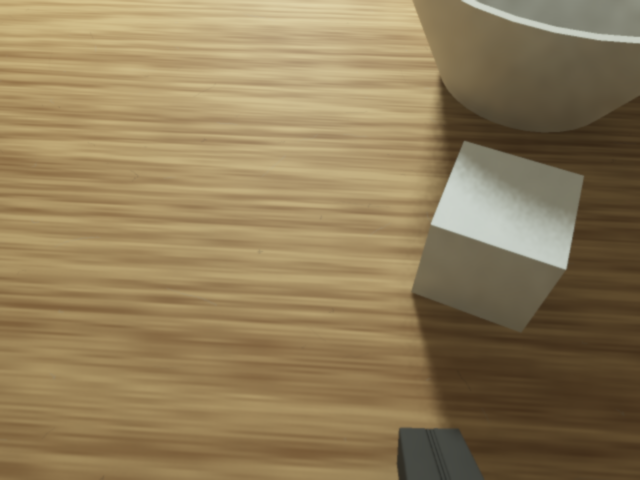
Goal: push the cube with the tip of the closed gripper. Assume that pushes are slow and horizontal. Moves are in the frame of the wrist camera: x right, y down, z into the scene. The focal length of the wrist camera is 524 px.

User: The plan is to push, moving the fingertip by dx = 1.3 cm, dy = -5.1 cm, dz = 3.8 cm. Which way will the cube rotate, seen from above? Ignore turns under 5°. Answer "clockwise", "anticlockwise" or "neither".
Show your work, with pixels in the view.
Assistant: The push goes from [427, 447] to [441, 263].
In the view, it goes mostly up.
The center of mass is at [492, 237]. Projected to the push's height, it's at [484, 255].
The push's line passes left of the center of mass.
Pushing up, left of the center of mass, turns it clockwise.
Answer: clockwise
